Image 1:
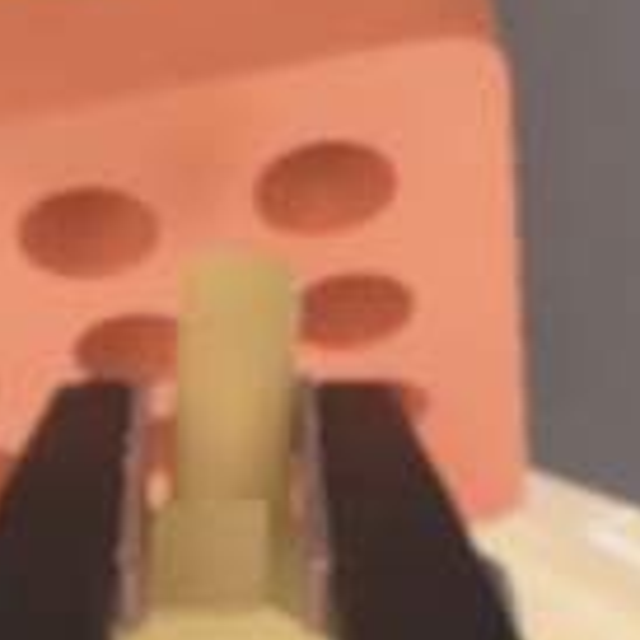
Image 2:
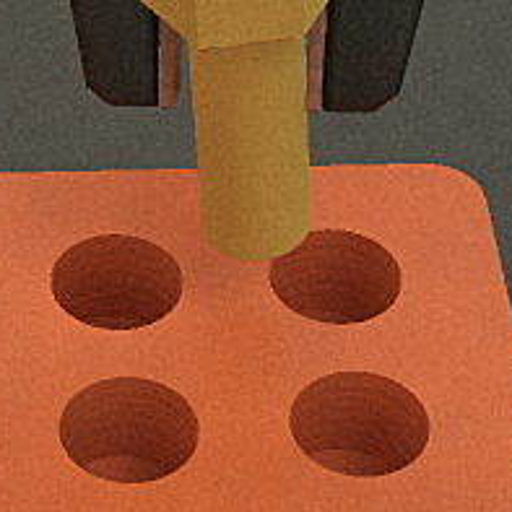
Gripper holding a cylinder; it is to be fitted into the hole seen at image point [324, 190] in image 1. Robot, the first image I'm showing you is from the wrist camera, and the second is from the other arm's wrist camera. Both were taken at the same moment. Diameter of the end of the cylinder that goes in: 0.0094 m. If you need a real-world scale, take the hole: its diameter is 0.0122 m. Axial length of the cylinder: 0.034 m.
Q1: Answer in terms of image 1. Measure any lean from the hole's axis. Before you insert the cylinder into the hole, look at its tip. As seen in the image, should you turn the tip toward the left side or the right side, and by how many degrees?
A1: The left side, 8 degrees
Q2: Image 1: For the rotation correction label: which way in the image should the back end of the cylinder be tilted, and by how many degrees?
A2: Right, 8°
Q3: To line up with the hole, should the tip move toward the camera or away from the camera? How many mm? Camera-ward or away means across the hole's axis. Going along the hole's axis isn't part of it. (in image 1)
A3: toward, 1.3 mm
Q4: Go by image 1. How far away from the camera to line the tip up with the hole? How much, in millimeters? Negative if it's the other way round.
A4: -1.3
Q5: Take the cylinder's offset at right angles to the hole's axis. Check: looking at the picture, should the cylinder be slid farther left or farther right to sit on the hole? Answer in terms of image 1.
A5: Farther right
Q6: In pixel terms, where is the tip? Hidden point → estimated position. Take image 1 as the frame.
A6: (241, 270)
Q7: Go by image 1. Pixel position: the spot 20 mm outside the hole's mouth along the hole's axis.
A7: (358, 393)
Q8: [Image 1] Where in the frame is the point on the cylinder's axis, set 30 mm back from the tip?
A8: (225, 606)
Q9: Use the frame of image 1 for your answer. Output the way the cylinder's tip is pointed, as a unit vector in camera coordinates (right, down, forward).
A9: [0.03, -0.85, 0.53]
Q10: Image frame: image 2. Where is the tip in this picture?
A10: (257, 234)
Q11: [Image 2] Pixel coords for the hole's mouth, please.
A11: (335, 276)
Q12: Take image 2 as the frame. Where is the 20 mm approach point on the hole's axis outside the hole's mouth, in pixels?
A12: (365, 98)
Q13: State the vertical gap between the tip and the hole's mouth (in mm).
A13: 6.0 mm
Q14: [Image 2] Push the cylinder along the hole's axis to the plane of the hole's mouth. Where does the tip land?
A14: (251, 284)
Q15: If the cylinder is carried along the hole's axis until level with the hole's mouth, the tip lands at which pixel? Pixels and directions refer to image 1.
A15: (234, 213)
